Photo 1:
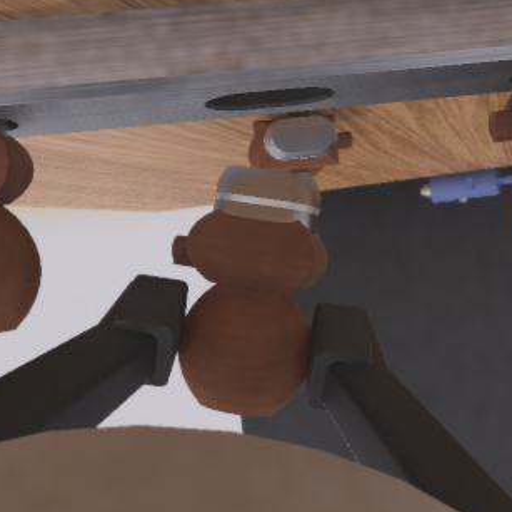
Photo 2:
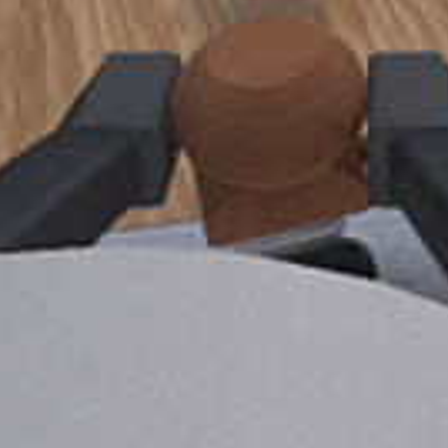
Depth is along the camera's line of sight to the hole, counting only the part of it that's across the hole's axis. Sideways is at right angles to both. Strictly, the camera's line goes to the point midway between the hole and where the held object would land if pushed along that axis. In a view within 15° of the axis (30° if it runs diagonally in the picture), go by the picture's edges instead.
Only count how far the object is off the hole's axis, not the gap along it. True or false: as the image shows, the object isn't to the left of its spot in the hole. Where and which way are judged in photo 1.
False

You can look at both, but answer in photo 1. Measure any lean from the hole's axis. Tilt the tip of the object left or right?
Left

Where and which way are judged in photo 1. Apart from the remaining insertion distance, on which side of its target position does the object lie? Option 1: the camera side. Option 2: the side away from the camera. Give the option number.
2
